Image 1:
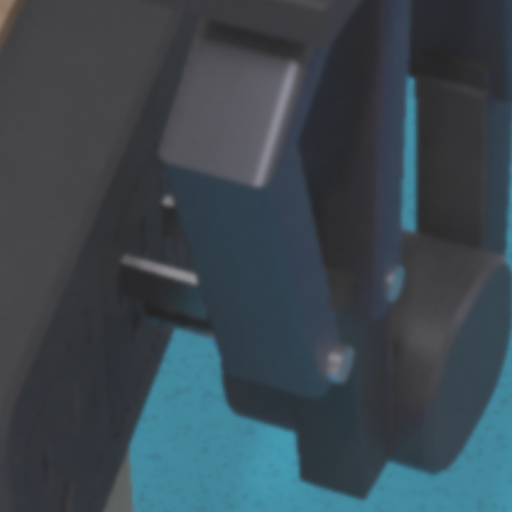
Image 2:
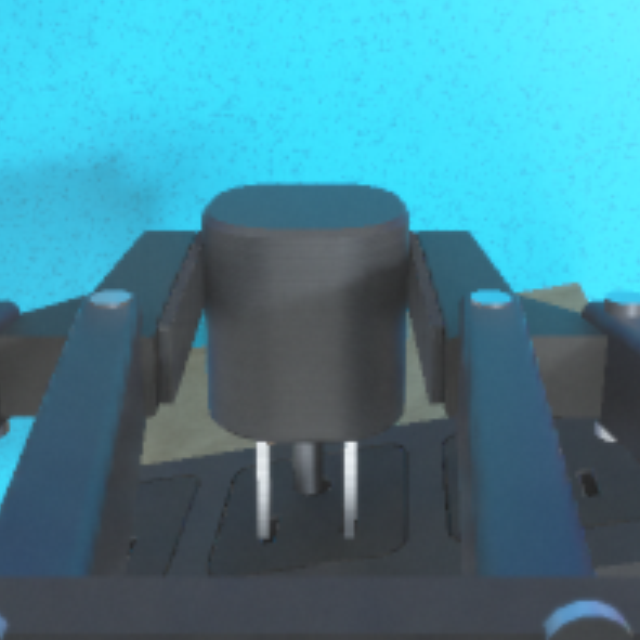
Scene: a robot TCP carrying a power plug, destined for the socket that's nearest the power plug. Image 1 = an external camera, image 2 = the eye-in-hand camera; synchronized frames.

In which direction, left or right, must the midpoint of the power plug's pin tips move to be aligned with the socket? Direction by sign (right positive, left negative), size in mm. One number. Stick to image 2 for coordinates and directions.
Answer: 0.9
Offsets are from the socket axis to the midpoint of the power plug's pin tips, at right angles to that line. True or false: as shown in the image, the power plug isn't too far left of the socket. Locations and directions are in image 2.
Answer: False
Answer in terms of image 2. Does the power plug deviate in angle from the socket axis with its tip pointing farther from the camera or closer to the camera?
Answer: farther
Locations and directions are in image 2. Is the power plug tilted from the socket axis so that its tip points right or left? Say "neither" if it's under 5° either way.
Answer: left
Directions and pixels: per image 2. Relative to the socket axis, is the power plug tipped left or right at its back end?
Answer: right
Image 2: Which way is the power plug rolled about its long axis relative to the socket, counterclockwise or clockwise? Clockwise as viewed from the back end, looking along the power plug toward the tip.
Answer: counterclockwise
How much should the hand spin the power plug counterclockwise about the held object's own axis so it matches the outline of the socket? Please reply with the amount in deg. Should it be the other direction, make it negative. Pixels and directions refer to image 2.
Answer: -4
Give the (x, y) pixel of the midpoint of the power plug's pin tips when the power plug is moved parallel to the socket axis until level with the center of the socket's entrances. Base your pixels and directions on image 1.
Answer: (134, 270)
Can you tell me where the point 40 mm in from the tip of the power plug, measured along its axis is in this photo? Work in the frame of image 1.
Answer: (410, 349)
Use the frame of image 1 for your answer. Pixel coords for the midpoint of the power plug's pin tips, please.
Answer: (145, 272)
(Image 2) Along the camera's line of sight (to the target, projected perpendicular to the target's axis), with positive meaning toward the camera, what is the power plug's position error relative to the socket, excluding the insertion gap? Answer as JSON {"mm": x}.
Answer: {"mm": 3.6}
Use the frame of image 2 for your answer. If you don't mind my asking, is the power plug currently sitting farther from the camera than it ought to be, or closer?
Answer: closer
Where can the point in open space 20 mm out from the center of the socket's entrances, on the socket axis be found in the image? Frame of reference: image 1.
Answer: (274, 310)
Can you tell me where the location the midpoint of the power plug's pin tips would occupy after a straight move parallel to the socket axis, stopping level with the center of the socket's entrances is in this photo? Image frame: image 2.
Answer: (309, 518)
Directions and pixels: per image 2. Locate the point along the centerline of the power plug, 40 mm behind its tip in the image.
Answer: (306, 265)
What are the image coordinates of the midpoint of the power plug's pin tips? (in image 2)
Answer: (307, 509)
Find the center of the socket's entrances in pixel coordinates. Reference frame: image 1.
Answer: (135, 292)
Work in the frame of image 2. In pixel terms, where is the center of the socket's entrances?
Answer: (312, 505)
